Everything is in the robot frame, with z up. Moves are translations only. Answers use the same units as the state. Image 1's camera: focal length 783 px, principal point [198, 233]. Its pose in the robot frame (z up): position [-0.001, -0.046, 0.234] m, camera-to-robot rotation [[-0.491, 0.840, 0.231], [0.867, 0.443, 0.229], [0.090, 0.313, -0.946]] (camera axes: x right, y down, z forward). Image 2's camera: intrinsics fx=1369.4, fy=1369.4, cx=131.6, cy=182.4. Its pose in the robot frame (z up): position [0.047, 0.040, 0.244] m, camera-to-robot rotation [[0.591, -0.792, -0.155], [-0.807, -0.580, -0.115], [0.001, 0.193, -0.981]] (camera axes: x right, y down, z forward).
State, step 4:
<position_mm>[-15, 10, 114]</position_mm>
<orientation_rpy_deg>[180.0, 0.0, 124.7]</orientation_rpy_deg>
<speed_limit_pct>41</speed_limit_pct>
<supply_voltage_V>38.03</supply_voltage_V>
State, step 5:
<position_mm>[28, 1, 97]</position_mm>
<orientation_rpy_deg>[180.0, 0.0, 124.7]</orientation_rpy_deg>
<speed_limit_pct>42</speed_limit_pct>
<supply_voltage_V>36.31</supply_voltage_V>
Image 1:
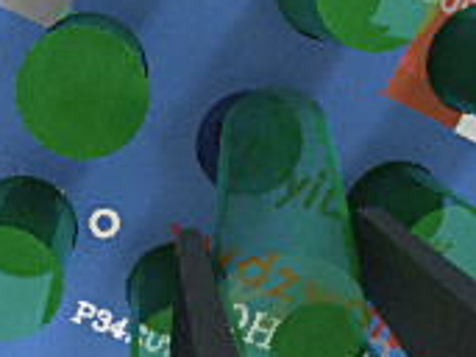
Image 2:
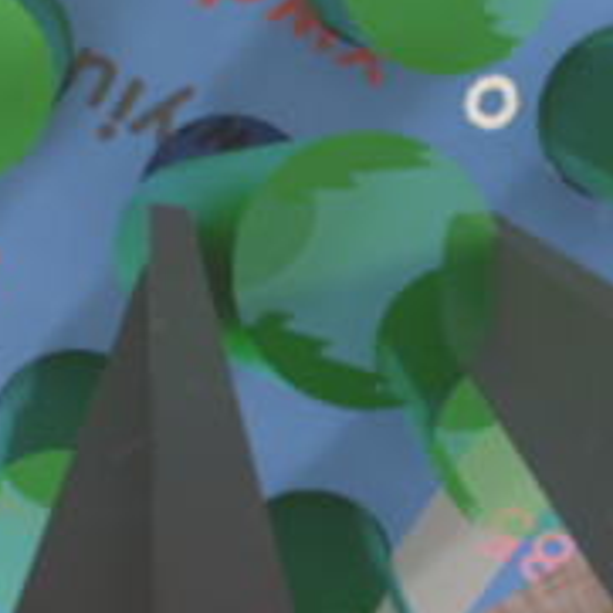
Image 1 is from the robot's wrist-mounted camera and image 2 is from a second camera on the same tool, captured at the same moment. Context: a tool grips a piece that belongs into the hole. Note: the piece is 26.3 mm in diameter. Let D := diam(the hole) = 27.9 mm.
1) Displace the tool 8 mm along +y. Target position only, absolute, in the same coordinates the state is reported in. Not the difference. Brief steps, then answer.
Now at [28, 1, 97]
Move by [0, 8, 0]
x: 28 + 0 = 28
y: 1 + 8 = 9
z: 97 + 0 = 97
=> [28, 9, 97]

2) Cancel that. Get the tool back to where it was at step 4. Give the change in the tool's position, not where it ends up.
[-43, 9, 17]

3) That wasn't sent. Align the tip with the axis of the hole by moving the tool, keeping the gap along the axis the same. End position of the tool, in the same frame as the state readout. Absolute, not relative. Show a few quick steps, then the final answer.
Now at [28, 1, 97]
Move by [6, -1, 0]
x: 28 + 6 = 34
y: 1 - 1 = 0
z: 97 + 0 = 97
=> [34, 0, 97]
